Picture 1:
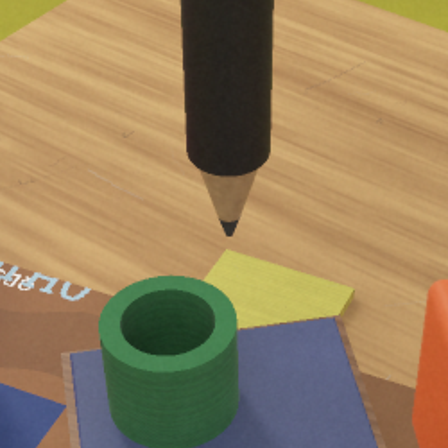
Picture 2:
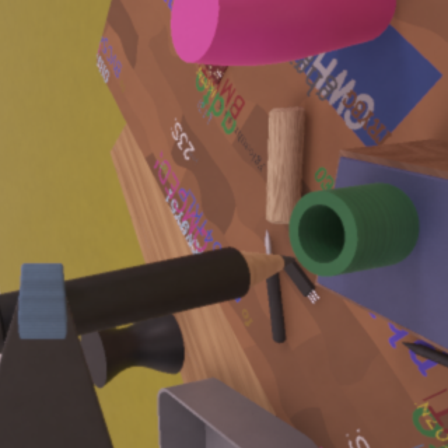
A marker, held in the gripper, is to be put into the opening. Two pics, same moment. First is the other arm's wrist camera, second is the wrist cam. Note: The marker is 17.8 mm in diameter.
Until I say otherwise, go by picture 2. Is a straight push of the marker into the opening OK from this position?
No. Tilt the marker's back end 2° up in the image, pivoting on its leading end. Move the marker 7.5 mm up in the image and 13.5 mm farther from the camera. Then guide it straight in.
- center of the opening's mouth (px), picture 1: (167, 321)
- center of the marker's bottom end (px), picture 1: (229, 233)
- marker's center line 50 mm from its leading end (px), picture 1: (227, 45)
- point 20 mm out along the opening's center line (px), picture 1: (162, 259)
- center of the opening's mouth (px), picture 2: (320, 234)
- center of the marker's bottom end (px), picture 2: (293, 259)
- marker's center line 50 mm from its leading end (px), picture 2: (164, 287)
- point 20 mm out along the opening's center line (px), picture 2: (276, 241)
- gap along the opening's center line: 25.5 mm
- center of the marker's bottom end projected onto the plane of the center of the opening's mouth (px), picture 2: (353, 249)
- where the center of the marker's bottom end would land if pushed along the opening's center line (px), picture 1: (231, 315)
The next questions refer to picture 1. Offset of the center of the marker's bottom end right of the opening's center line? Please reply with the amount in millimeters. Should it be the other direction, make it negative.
+15.4
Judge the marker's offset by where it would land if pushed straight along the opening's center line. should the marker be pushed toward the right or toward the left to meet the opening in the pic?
toward the left
